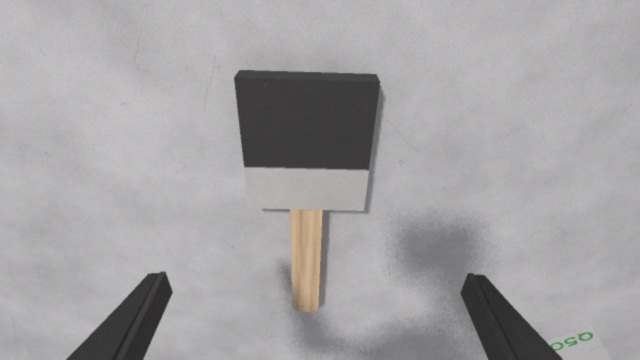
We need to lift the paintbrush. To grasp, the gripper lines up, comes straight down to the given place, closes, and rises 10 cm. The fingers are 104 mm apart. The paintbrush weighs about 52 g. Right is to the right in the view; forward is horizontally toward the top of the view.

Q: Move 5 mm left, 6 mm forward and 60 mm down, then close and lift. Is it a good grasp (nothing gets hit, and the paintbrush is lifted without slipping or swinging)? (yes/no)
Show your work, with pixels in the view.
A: Open fingertips: (201, 175) and (412, 177)
Their height above the table: 18 mm
Way in: clear.
Between the pads: nothing. They close 5 mm short of it.
Answer: no
